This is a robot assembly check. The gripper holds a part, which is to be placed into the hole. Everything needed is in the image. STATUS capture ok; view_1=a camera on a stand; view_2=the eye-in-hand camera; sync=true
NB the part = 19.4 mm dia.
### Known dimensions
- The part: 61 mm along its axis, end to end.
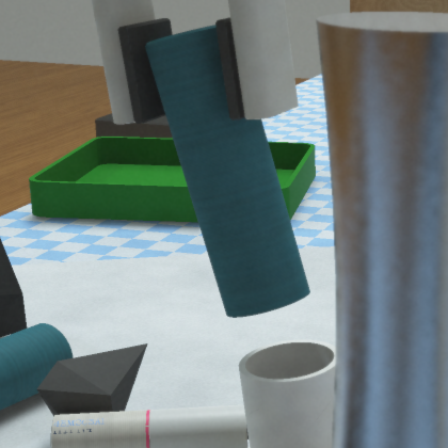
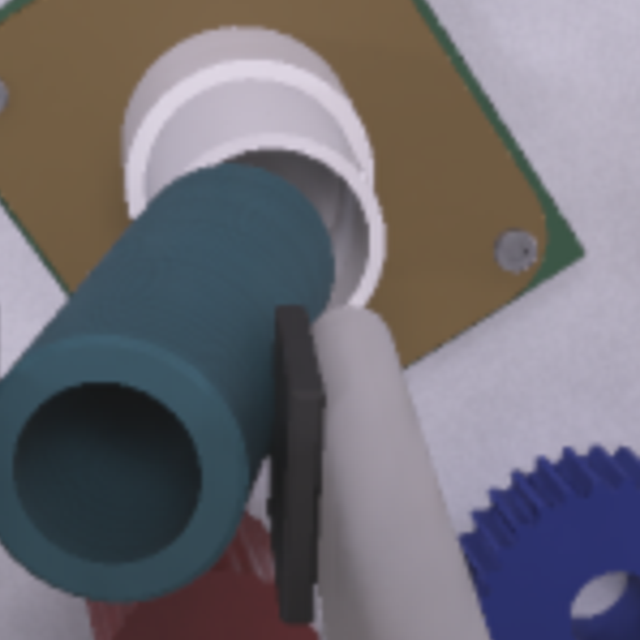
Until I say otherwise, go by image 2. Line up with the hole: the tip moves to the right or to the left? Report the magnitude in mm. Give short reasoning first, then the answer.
Tip at (231, 265), hole at (269, 246)
Gap along the axis ≈ 12.8 mm
Pushed straight in, it lands at (222, 226)
Its miss has a component of 40.2 px to the left
Scale that way ≈ 10.14 px/mm
Offset = 40.2 / 10.14 = 4.0 mm
So: right, 4.0 mm
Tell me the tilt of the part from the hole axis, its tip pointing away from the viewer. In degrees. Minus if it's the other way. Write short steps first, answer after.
Tip at (231, 265)
50 mm back along its center line: (135, 426)
If it were straight, that would be at (280, 474)
The difference has a component of 77.2 px toward the viewer
At about 12.7 px/mm, that's 77.2 / 12.7 = 6.1 mm
Its rear end leans asin(6.1 / 50) = 7° that way, so its tip points away from the viewer
So: 7
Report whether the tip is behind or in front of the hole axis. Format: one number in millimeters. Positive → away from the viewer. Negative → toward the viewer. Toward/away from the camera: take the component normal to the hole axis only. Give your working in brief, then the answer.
Image 2: tip at (231, 265), hole at (269, 246)
Image 1: tip at (268, 302), hole at (289, 359)
Let g be the gap along the axis, d the offset away from image 2's camera, and s the offset to the right in image 2
s ≈ -4.0 mm
In image 2 it looks 0.7 mm out along the axis: 0.31 g + 0.95 d + 0.03 s = 0.7
In image 1 it looks 13.3 mm out along the axis: 0.92 g - 0.39 d - 0.08 s = 13.3
Solving: g = 12.7 mm, d = -3.3 mm
So: -3.3
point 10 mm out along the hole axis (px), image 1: (284, 319)
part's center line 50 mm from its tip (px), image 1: (204, 83)
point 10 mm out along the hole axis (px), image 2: (278, 277)
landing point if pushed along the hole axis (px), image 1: (275, 354)
